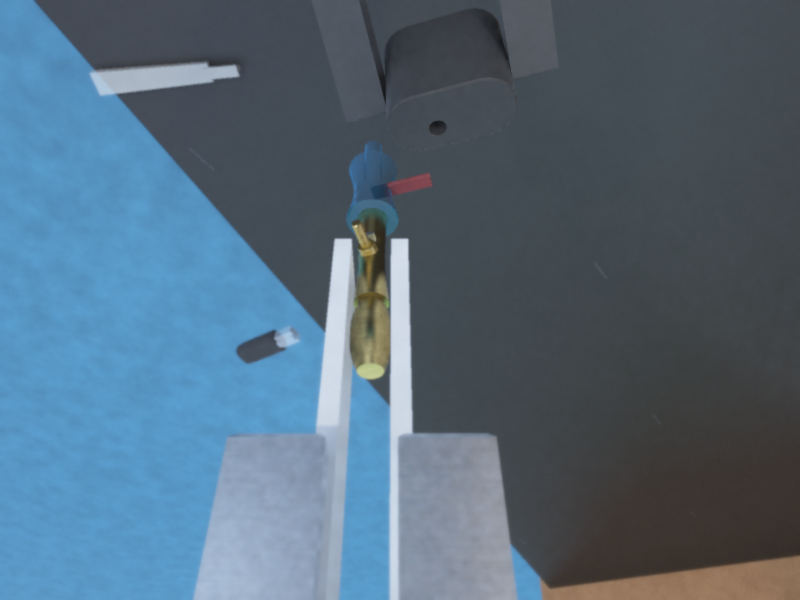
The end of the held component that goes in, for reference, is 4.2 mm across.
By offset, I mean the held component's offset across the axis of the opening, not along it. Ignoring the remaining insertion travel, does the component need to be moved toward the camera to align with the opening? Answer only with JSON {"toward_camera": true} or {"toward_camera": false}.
{"toward_camera": false}

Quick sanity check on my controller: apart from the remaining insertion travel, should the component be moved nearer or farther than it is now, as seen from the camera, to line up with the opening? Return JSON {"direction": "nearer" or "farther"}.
{"direction": "farther"}

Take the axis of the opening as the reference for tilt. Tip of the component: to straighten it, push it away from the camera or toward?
Toward

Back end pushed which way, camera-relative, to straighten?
Away from the camera.

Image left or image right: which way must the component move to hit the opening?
Image right

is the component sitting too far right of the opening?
no
